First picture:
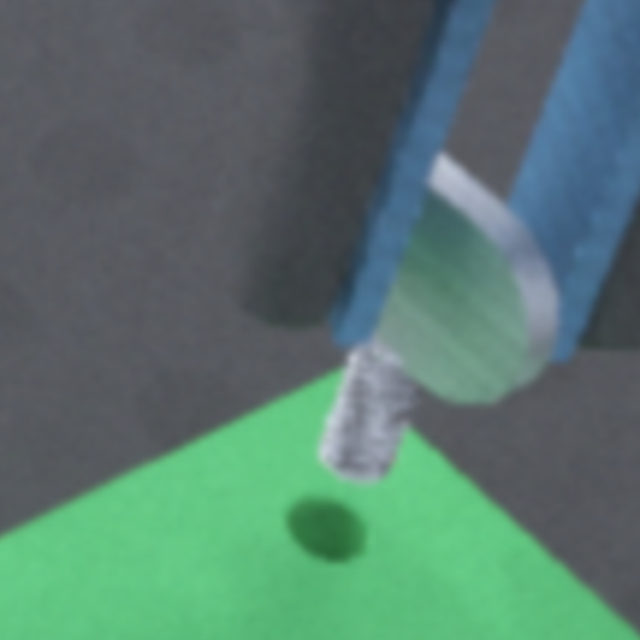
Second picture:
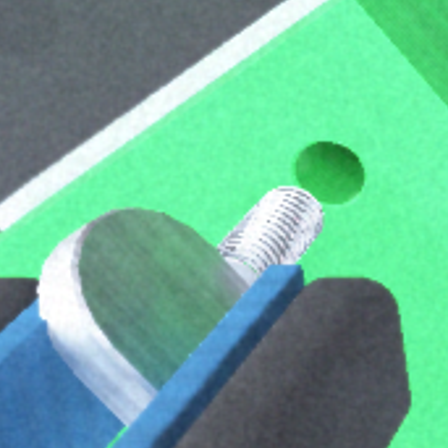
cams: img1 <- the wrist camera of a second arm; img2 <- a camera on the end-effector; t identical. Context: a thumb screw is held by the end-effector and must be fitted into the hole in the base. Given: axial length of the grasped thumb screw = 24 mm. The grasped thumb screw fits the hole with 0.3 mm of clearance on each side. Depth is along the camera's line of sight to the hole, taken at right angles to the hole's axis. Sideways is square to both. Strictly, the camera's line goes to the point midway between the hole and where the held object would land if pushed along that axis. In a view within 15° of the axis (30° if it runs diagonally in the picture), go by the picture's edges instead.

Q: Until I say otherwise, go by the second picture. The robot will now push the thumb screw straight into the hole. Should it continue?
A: Yes. It's lined up and straight, so push it straight in.
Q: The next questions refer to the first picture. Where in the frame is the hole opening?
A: [329, 528]
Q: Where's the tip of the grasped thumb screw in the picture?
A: [355, 458]
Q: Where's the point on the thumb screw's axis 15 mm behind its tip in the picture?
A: [417, 290]
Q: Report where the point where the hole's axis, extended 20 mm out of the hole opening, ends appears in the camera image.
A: [410, 310]
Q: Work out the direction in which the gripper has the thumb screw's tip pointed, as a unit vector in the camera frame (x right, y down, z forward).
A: [-0.18, 0.76, 0.62]
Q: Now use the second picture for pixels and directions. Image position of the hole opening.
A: [328, 174]
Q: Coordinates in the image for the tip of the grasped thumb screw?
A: [293, 213]
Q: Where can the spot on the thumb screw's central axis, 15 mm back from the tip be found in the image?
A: [198, 319]
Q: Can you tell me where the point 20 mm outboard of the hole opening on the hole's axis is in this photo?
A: [210, 306]
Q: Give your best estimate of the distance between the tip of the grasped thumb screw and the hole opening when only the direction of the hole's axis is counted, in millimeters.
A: 7
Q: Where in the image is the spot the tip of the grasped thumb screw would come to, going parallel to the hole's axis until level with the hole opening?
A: [328, 174]
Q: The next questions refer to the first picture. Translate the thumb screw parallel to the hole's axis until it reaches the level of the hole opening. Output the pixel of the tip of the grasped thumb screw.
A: [329, 528]
